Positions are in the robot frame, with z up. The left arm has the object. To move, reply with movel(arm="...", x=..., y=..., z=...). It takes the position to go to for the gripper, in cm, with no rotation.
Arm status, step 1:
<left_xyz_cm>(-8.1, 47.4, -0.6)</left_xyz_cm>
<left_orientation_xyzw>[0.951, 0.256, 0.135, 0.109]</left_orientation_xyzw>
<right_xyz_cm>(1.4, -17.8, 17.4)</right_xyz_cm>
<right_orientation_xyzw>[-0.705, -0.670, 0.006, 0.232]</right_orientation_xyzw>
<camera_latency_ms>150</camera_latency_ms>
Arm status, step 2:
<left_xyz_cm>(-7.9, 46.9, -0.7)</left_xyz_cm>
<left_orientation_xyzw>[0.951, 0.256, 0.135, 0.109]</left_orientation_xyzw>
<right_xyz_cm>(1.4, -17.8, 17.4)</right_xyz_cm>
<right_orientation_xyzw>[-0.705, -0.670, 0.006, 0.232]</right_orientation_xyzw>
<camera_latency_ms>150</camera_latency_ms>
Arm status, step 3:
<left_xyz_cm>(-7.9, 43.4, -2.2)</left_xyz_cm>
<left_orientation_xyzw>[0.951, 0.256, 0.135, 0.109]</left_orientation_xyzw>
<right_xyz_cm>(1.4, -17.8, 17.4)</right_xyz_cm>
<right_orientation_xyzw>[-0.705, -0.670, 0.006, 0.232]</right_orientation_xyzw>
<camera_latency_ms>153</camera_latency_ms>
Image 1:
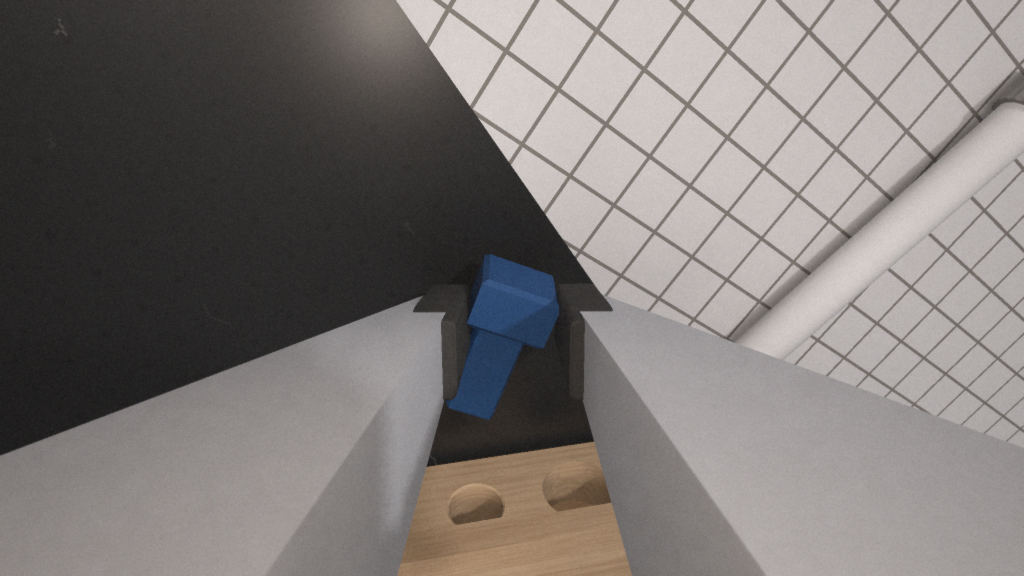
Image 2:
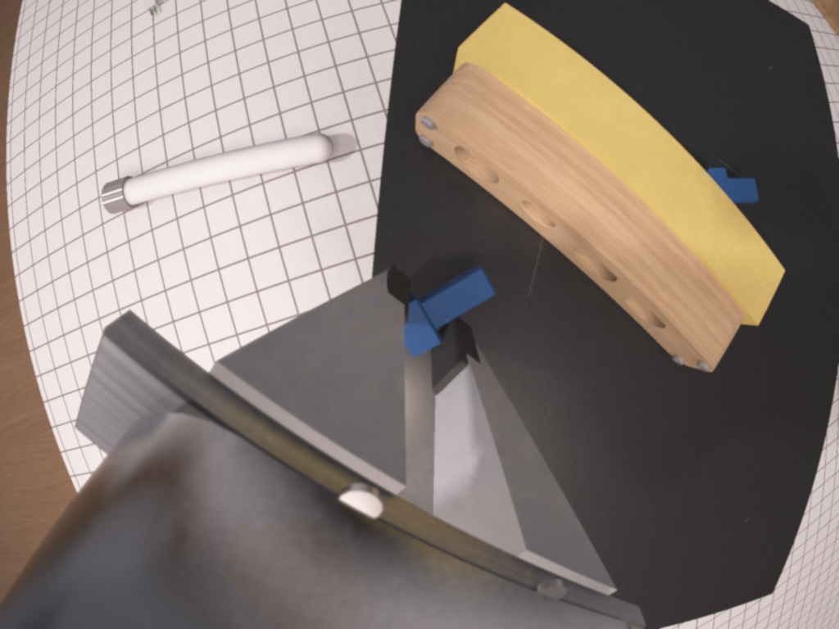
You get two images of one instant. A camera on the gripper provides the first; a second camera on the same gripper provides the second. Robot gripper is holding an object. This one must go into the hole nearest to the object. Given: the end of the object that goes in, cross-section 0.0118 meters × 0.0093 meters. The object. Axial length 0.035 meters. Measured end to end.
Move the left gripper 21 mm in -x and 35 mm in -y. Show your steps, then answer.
Now at (-7.9, 43.4, -2.2)
Move by (-2.1, -3.5, 0.0)
x: -7.9 - 2.1 = -10.0
y: 43.4 - 3.5 = 39.9
z: -2.2 + 0.0 = -2.2
Final answer: movel(arm="left", x=-10.0, y=39.9, z=-2.2)
